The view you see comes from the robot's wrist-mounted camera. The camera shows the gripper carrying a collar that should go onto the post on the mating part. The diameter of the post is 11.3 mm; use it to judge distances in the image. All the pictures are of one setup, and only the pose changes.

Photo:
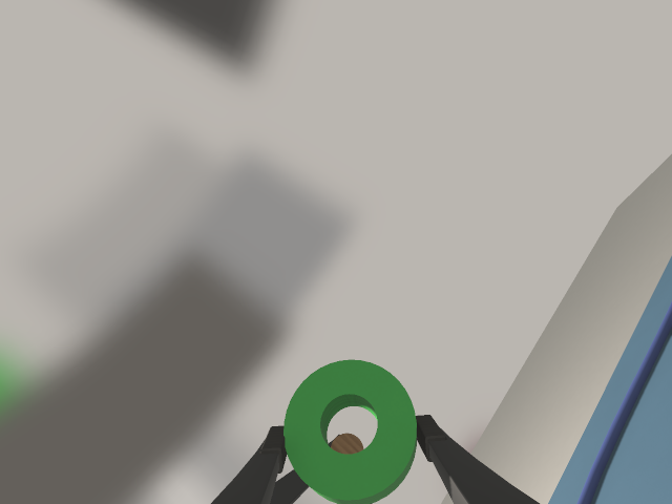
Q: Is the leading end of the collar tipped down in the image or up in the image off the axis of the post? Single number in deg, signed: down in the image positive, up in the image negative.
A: -1
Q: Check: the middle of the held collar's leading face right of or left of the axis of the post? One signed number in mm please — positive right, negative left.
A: +2.3
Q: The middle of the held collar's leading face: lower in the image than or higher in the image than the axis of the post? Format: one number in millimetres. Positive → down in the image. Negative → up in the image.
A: -4.4
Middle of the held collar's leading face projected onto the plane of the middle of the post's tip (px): (353, 436)
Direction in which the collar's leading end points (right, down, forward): [0.16, 0.62, 0.77]

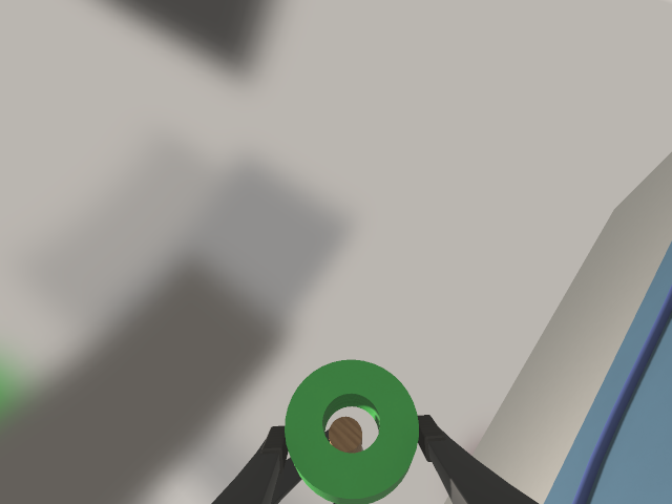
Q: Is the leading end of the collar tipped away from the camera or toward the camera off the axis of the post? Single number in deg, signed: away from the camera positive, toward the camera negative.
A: 0
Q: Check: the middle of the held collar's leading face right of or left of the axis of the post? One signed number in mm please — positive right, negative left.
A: +2.1
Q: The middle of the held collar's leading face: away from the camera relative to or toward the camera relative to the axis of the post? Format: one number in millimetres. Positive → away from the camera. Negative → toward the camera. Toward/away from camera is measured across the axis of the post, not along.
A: -0.2
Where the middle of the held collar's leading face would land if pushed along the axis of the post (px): (351, 434)
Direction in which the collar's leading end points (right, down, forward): [0.04, 0.65, 0.76]

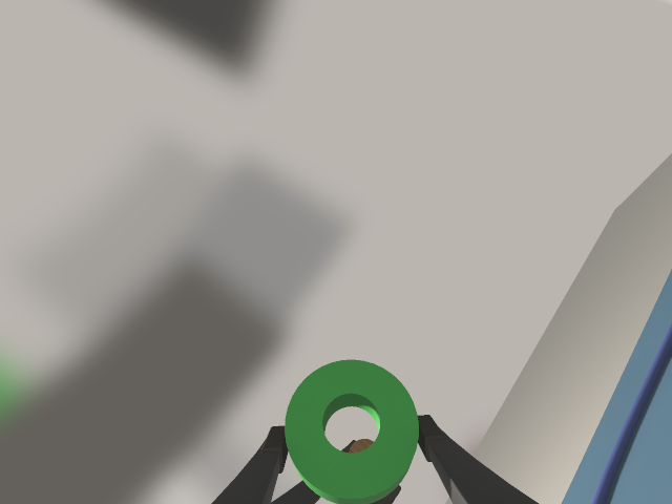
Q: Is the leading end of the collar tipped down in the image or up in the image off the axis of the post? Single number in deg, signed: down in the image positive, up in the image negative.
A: 0
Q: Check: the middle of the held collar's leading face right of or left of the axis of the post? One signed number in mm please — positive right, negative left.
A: -4.3
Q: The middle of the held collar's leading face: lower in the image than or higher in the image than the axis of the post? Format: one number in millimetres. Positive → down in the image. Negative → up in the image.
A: -6.1
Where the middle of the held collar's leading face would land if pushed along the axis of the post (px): (351, 437)
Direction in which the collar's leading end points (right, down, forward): [0.04, 0.65, 0.76]

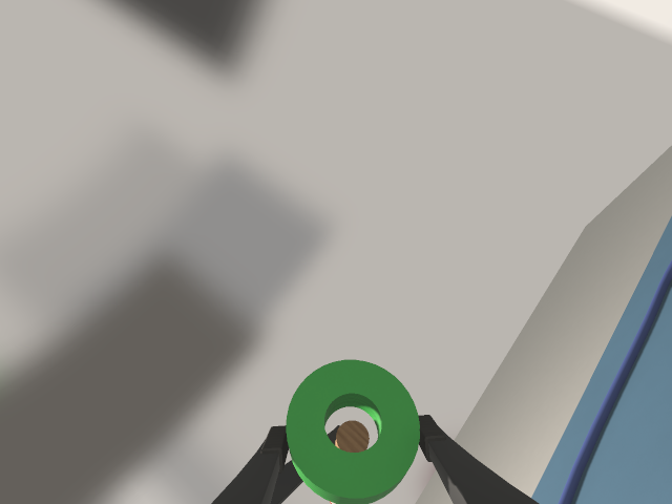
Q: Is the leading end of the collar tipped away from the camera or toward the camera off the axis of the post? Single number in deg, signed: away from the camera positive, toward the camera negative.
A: 0
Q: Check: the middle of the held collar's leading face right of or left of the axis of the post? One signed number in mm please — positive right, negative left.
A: -0.8
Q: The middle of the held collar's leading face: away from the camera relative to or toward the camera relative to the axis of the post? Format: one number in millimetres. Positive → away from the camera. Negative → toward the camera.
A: +0.2
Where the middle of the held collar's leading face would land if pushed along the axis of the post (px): (350, 436)
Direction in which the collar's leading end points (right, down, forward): [-0.03, 0.65, 0.76]

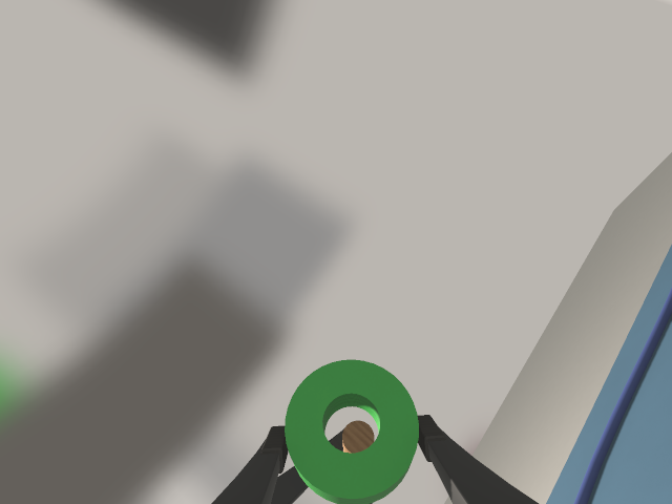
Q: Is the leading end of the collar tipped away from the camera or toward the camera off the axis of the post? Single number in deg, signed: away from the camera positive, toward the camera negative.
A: 0
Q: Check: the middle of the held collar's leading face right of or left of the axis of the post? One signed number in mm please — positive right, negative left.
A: -2.2
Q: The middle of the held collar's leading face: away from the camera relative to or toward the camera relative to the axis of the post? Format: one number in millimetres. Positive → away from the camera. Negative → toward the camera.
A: -1.2
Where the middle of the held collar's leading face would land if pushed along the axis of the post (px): (351, 440)
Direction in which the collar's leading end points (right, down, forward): [0.04, 0.65, 0.76]

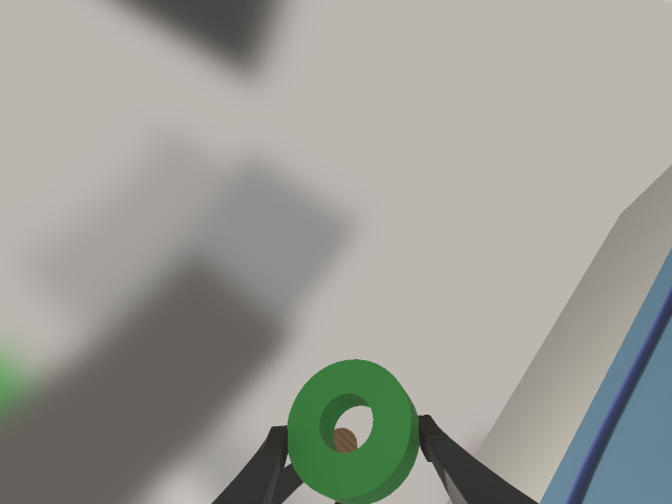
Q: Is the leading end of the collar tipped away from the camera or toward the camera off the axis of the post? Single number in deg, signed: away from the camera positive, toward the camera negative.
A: -1
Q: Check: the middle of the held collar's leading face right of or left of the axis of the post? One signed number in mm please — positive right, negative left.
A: +6.1
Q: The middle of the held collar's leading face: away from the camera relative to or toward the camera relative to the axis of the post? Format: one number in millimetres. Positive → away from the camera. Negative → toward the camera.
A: -0.2
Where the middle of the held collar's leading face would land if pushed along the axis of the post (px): (358, 444)
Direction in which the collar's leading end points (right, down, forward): [0.37, 0.61, 0.70]

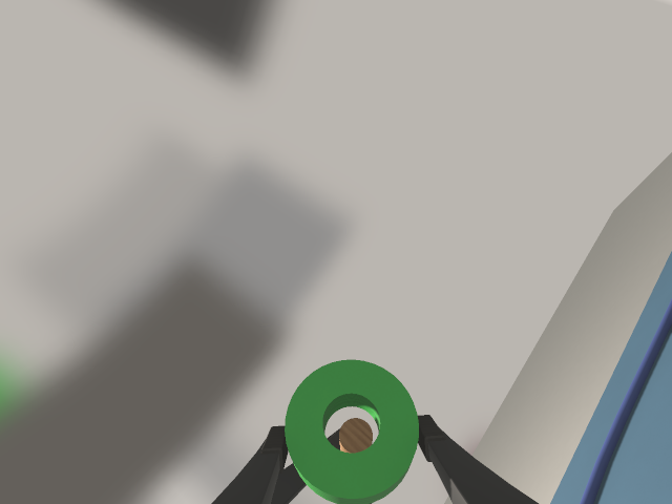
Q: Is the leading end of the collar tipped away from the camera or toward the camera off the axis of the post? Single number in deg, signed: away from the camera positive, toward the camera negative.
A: 0
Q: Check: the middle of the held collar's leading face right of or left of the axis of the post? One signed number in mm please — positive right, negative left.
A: -1.4
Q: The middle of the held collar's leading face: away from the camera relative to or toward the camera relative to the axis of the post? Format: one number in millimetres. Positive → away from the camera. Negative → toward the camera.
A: +0.5
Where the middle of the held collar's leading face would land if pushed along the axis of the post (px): (351, 433)
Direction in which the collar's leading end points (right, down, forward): [0.04, 0.65, 0.76]

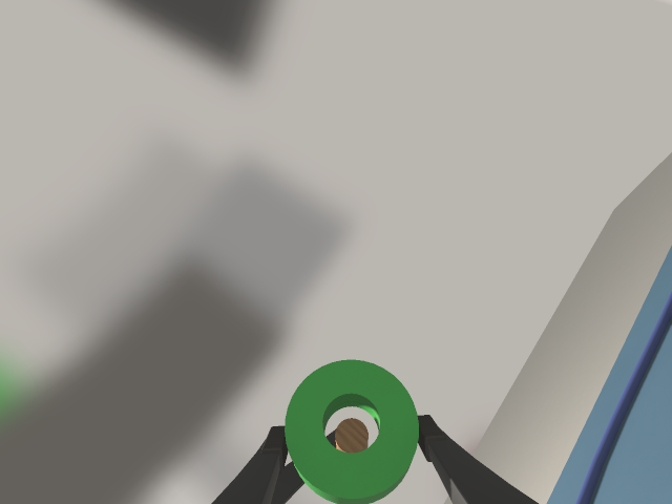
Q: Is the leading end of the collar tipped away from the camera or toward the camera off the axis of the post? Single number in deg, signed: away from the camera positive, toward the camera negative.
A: 0
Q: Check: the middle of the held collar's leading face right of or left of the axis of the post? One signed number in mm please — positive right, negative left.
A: 0.0
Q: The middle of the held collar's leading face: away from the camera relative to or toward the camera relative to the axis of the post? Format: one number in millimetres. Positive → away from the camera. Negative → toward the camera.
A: 0.0
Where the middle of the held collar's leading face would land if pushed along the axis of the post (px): (351, 435)
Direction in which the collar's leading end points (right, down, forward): [0.04, 0.65, 0.76]
